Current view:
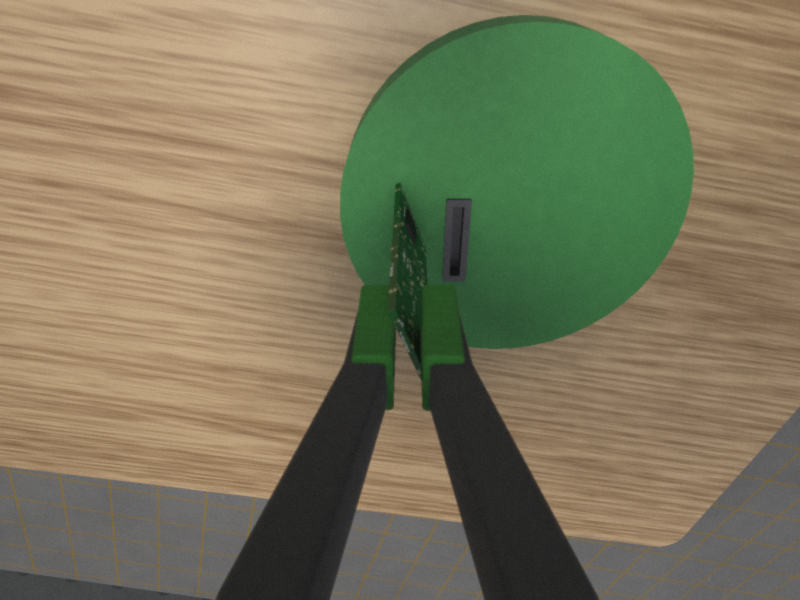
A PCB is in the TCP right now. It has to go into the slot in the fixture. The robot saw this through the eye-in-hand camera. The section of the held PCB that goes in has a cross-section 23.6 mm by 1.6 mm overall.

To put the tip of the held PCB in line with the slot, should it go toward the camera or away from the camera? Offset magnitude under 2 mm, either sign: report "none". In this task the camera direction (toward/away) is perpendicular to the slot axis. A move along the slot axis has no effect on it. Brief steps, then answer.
Tip at [411, 216], slot at [456, 242]
Gap along the axis ≈ 0.6 mm
Pushed straight in, it lands at [411, 215]
Its miss has a component of 31.5 px toward the camera
Scale that way ≈ 2.8 px/mm
Offset = 31.5 / 2.8 = 11.2 mm
Final answer: Away
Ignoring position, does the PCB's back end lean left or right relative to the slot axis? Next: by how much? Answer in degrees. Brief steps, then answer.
Tip at [411, 216]
50 mm back along its center line: [411, 308]
If it were straight, that would be at [411, 308]
The difference has a component of 0.0 px left
At about 4.25 px/mm, that's 0.0 / 4.25 = 0.0 mm
Its back end leans asin(0.0 / 50) = 0° that way
Final answer: 0 deg
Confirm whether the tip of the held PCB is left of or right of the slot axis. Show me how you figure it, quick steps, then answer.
Tip at [411, 216], slot at [456, 242]
Gap along the axis ≈ 0.6 mm
Pushed straight in, it lands at [411, 215]
Its miss has a component of 42.9 px left
Scale that way ≈ 3.12 px/mm
Offset = 42.9 / 3.12 = 13.7 mm
Final answer: Left
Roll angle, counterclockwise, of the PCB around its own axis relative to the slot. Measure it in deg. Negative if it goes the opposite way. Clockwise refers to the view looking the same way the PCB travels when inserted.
20
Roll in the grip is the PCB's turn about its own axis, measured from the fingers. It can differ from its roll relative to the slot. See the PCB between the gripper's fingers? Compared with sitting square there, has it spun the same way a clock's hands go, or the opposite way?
It has spun the opposite way to a clock's hands, by 20°.
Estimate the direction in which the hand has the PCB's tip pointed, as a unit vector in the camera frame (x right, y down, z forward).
[0.02, -0.57, 0.82]
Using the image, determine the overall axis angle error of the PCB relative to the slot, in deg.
0 deg
